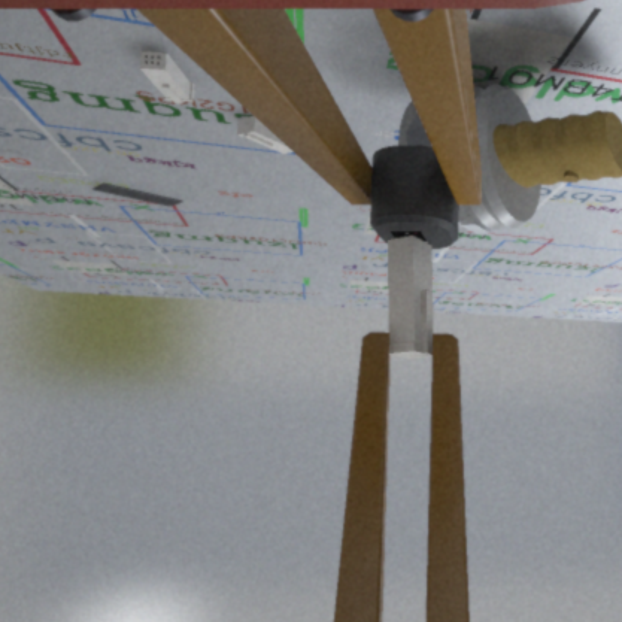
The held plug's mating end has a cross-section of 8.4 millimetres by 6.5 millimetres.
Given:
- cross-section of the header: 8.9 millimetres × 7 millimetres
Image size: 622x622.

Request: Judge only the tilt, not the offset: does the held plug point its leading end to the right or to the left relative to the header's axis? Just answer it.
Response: Left

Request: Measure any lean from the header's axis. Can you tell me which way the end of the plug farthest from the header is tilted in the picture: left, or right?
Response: Right

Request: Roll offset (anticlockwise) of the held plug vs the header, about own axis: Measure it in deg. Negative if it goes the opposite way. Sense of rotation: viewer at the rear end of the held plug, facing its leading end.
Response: 19.9

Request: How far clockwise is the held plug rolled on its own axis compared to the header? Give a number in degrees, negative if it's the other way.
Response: -19.9

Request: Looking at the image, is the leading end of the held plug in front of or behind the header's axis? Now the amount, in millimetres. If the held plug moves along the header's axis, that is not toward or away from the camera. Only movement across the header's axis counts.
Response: Behind, 1 mm

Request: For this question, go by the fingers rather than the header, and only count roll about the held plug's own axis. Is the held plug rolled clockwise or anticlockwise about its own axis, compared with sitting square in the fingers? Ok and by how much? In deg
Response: Anticlockwise, 29.2°
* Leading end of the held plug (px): (410, 241)
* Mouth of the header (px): (409, 237)
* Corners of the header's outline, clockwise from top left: (389, 231), (421, 231), (427, 242), (398, 242)
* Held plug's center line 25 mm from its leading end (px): (411, 349)

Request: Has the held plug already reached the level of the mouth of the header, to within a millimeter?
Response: Yes
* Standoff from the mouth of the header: 1 mm
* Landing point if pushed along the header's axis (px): (410, 239)
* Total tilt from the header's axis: 2.5°
